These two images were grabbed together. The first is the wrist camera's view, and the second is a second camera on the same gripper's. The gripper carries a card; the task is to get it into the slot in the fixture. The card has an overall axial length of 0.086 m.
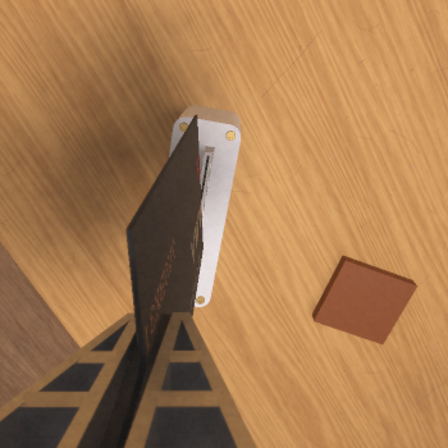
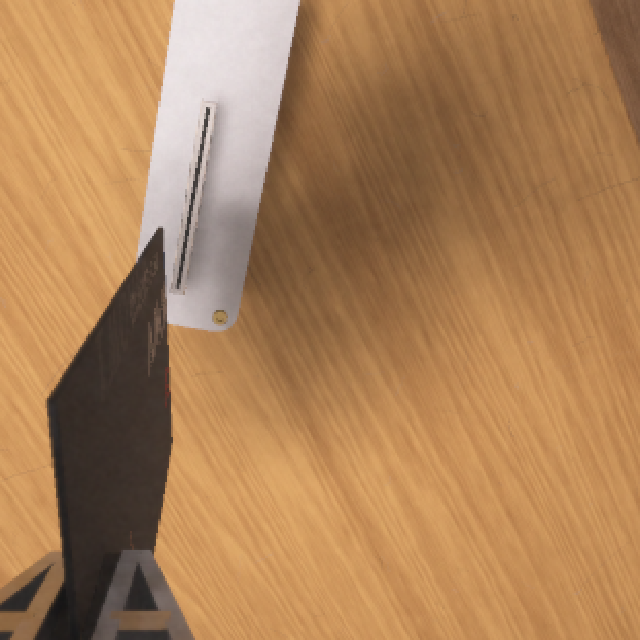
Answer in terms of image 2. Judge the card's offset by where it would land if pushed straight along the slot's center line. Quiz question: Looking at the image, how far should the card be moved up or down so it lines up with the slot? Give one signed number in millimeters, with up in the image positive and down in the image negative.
+27 mm
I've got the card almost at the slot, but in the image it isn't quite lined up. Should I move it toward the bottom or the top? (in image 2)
top
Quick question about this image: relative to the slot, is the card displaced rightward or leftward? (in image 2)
It's displaced leftward.
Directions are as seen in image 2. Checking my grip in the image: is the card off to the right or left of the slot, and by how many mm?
Left, 4 mm
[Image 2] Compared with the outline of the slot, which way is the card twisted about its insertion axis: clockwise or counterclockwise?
It's twisted counterclockwise.
